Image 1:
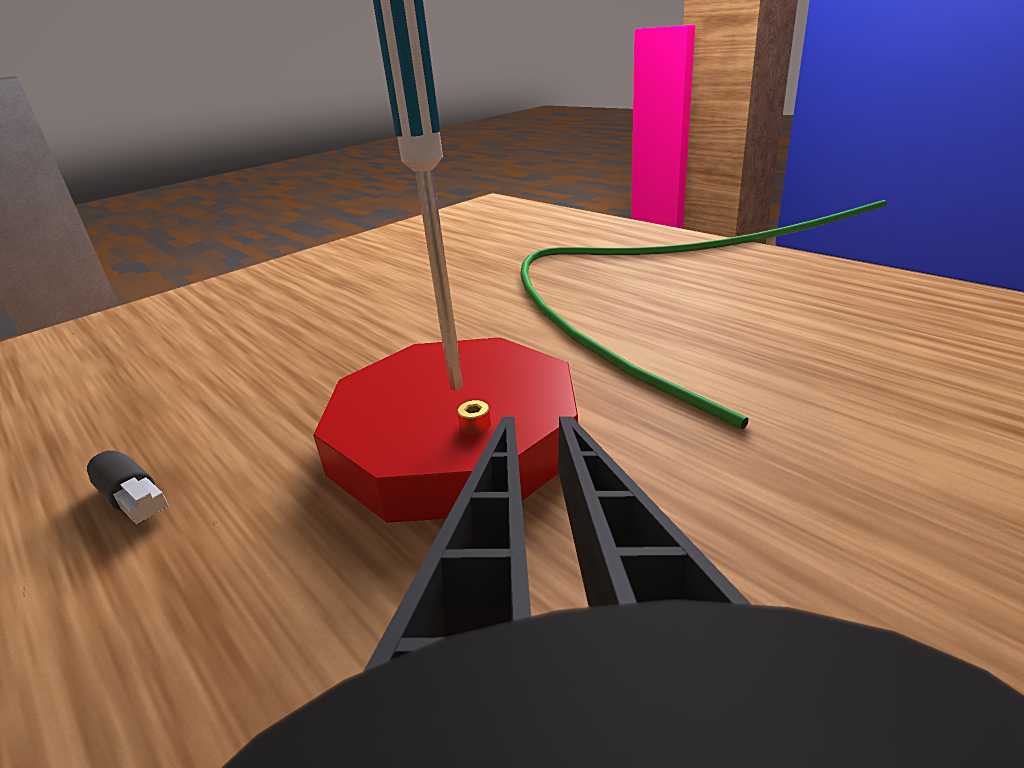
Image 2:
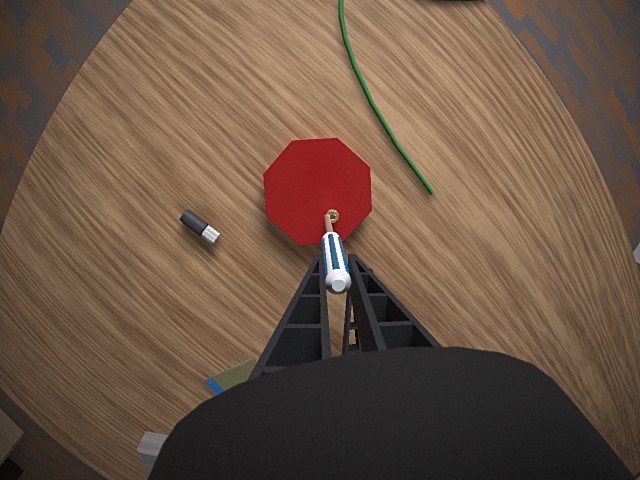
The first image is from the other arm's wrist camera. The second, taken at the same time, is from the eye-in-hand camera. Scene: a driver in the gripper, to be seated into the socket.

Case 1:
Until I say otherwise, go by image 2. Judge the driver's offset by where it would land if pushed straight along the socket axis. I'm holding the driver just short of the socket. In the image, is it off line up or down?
up
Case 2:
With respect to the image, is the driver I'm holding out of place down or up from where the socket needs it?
up
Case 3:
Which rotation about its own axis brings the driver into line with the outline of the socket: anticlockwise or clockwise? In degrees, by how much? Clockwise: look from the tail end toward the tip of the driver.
Unclear from this view: probably between 30 deg clockwise and 0 deg. I'd look again from closer, or from another side.
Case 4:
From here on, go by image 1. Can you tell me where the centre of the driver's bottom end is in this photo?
[456, 387]
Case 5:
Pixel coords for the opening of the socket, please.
[473, 408]
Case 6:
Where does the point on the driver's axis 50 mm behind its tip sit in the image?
[435, 249]
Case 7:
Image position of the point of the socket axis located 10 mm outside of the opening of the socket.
[469, 384]
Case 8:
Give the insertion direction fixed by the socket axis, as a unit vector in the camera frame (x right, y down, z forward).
[0.08, 0.85, 0.52]
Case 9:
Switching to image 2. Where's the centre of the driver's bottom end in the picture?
[327, 216]
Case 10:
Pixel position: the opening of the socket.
[332, 216]
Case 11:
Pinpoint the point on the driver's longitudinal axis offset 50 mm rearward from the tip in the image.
[329, 230]
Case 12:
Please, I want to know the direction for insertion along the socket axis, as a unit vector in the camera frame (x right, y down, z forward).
[-0.02, -0.27, 0.96]
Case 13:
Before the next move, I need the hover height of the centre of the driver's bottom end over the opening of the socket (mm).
7.7 mm
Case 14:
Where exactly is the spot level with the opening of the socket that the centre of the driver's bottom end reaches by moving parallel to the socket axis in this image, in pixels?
[326, 214]
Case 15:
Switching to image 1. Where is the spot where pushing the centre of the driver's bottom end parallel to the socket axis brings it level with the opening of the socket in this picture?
[459, 406]
